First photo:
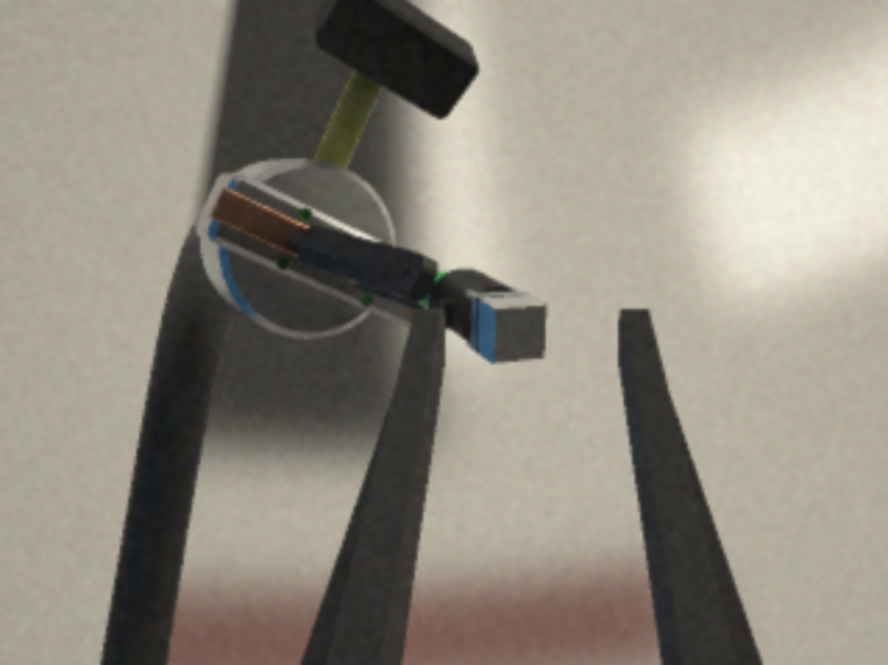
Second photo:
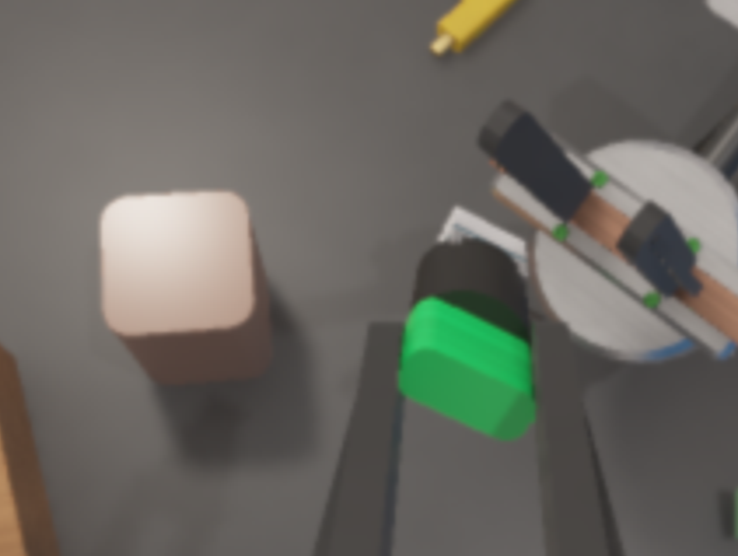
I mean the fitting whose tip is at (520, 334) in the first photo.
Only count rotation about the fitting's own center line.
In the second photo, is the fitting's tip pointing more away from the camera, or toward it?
Away

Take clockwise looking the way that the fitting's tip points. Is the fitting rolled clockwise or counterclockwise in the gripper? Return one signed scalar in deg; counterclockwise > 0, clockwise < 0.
-28
